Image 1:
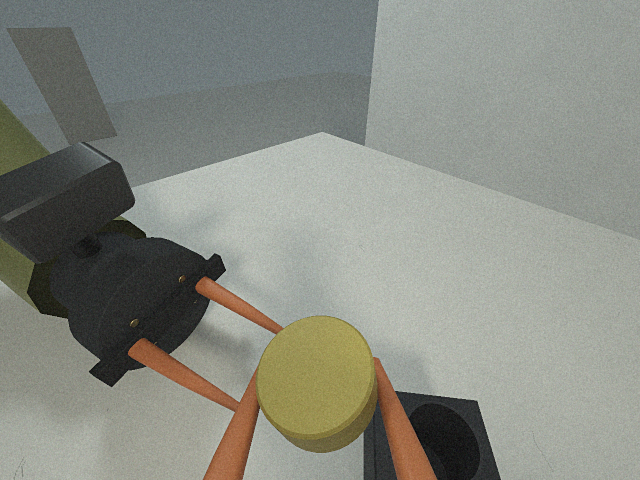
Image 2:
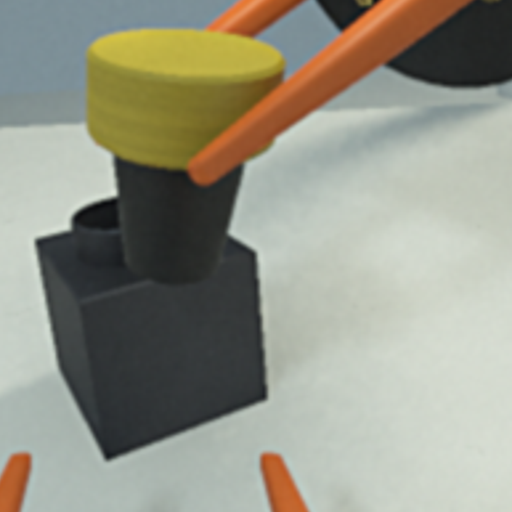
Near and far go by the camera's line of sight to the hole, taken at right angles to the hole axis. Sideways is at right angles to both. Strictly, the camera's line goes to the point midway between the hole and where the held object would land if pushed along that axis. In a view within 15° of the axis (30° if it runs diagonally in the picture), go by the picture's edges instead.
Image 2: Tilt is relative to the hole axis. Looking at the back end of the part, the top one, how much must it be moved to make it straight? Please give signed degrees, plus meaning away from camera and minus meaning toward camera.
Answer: +9°
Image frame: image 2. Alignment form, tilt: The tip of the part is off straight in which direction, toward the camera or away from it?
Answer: The tip is off straight by 9° away from the camera.
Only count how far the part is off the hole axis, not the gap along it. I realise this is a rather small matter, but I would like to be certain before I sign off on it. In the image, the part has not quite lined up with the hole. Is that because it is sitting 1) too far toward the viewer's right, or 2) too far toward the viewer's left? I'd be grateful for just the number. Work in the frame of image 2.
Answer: 1
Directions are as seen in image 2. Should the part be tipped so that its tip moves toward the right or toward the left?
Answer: Its tip should move toward the right.
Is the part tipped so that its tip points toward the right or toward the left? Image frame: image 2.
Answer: Its tip points toward the left.
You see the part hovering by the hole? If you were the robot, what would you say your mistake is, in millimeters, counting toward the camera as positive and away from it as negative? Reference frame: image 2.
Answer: +40 mm
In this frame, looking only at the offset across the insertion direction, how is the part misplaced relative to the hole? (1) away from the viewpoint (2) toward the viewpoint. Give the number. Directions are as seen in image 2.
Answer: 2
